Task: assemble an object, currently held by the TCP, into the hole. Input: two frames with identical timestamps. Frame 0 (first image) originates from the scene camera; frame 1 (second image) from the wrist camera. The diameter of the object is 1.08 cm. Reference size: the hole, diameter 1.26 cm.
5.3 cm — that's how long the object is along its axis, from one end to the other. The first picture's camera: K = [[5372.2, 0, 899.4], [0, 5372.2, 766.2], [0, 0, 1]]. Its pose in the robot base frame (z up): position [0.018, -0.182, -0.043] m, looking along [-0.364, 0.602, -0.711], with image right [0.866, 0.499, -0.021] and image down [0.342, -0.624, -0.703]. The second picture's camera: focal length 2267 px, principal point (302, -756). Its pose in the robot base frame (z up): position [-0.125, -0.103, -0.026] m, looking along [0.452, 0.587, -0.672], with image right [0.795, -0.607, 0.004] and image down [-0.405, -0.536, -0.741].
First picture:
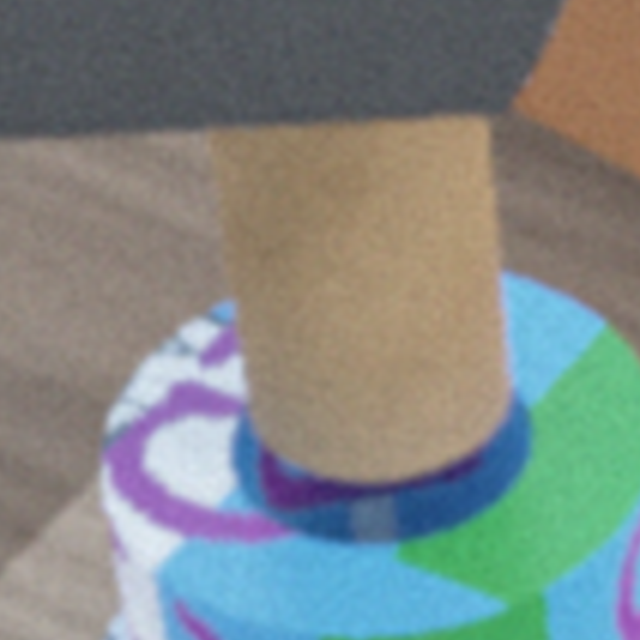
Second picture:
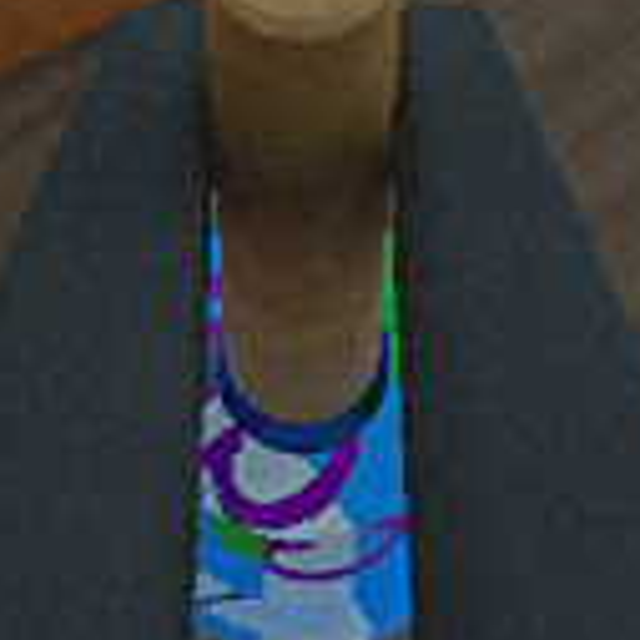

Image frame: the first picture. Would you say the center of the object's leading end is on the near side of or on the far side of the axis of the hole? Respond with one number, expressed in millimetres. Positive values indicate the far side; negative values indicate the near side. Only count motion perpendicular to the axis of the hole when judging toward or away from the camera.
0
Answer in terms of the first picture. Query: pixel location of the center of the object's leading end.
(381, 405)
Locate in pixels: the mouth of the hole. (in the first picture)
(381, 442)
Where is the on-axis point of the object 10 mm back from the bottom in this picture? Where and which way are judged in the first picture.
(358, 214)
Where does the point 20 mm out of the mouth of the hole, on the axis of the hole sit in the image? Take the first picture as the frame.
(334, 53)
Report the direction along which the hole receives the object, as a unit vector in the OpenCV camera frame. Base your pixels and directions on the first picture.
[0.02, 0.70, 0.71]
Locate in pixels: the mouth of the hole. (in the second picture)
(301, 359)
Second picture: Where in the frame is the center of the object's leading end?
(302, 345)
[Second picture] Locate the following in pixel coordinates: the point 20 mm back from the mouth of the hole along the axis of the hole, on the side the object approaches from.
(302, 231)
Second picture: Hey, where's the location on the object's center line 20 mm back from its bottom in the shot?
(302, 214)
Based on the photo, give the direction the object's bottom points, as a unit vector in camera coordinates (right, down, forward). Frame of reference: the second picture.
[0.00, 0.74, 0.67]
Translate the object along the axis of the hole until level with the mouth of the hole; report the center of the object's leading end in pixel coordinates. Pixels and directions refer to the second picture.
(302, 356)
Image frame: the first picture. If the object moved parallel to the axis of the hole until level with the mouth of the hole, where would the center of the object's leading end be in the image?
(385, 441)
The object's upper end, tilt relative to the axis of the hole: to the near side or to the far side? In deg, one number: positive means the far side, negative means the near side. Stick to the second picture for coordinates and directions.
0
